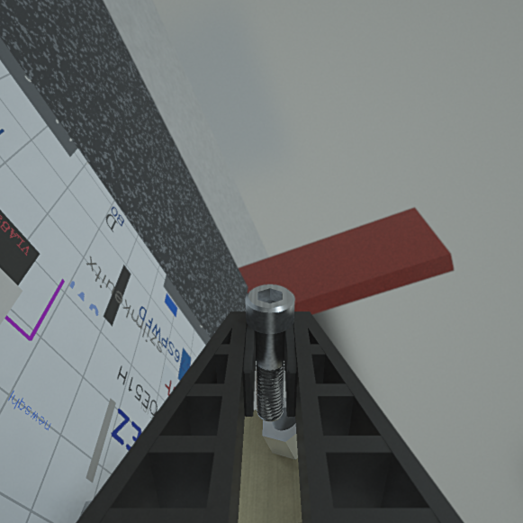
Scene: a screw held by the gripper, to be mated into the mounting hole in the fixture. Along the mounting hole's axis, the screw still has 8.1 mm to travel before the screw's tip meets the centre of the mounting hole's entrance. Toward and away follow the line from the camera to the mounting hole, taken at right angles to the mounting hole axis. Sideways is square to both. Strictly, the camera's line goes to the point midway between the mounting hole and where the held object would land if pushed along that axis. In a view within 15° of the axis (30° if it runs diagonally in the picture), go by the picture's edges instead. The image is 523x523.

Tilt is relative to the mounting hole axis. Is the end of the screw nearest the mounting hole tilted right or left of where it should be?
left
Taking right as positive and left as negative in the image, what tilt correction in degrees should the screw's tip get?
20°
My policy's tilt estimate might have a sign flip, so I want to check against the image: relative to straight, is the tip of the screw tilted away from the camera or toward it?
The tip is tilted away from the camera.
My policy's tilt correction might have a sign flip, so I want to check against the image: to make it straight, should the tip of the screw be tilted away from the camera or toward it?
The tip should be tilted toward the camera.
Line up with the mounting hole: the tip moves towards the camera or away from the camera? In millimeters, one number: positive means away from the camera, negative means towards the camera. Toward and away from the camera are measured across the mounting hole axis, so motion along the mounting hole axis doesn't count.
2.7
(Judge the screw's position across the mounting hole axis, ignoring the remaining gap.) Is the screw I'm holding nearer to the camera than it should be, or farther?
It's nearer than it should be.
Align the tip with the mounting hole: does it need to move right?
yes
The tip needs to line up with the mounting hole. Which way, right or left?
right
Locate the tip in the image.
[270, 411]
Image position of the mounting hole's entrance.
[285, 418]
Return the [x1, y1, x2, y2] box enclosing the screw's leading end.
[257, 401, 282, 422]
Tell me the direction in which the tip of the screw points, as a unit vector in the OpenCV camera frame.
[0.00, 0.88, 0.47]
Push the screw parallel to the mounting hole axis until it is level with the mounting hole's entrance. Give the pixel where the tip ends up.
[279, 429]
